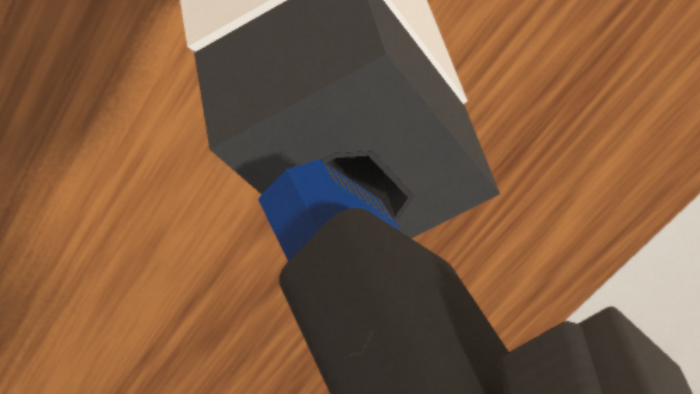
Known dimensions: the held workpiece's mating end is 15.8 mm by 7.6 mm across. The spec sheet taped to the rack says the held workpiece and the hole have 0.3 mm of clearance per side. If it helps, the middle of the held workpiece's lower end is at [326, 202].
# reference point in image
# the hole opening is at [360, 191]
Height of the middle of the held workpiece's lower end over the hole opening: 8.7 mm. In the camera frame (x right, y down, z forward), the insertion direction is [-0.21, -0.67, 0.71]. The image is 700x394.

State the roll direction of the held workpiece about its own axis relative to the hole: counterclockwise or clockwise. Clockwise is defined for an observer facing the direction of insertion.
counterclockwise

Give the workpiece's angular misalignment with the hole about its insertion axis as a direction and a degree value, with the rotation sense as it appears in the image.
anticlockwise 10 deg
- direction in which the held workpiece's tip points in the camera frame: [-0.37, -0.48, 0.79]

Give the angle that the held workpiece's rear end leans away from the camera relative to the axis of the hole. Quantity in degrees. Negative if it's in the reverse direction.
-10

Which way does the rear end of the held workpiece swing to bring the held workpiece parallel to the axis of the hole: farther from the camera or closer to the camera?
farther
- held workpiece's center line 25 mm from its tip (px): [421, 368]

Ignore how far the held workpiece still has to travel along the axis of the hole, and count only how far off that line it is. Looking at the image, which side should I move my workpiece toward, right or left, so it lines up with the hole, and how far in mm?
Right, 4.2 mm

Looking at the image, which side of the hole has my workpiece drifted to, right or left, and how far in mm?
Left, 4.2 mm

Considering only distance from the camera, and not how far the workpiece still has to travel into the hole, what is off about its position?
It is too close to the camera
